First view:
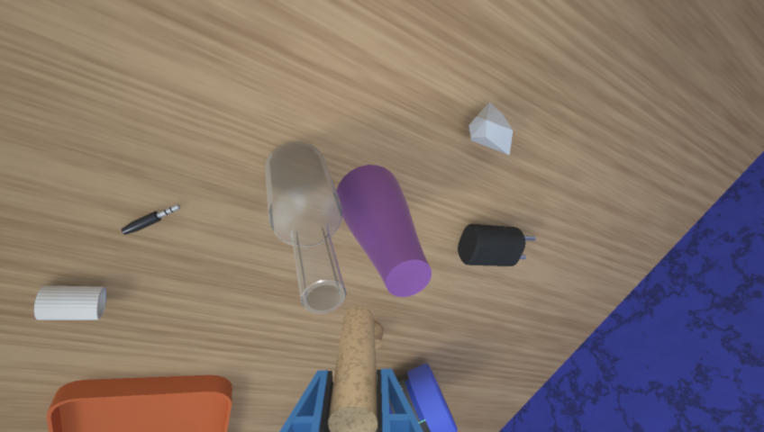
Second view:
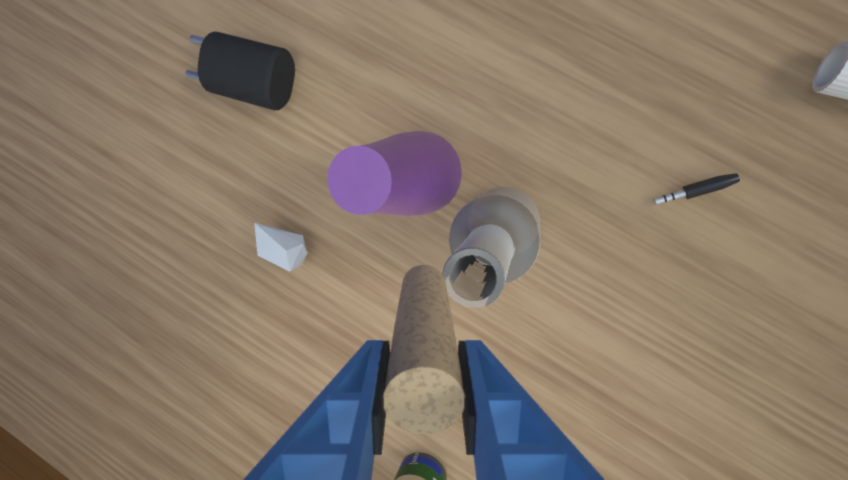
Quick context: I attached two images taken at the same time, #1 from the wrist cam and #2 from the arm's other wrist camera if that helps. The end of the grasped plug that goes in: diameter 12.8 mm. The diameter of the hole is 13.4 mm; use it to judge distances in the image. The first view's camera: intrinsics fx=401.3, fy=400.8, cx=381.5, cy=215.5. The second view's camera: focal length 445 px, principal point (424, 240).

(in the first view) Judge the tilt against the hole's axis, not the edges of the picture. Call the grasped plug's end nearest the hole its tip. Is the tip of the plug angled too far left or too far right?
Too far right
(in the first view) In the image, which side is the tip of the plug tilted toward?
Right
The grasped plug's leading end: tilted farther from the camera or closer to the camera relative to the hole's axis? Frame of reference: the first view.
Farther
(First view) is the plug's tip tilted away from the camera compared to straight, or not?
yes
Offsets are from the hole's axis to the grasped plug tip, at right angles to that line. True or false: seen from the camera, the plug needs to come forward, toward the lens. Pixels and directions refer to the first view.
True
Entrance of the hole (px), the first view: (324, 297)
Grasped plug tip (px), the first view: (358, 318)
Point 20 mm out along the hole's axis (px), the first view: (332, 337)
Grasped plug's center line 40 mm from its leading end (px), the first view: (353, 409)
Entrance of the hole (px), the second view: (472, 278)
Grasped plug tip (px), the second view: (424, 284)
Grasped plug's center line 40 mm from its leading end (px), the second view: (424, 383)
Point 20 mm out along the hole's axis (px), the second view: (461, 299)
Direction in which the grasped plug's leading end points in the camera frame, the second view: [0.00, -0.34, 0.94]
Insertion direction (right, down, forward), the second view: [0.24, -0.17, 0.95]
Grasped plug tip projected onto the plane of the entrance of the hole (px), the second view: (435, 272)
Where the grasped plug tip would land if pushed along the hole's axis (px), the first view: (351, 294)
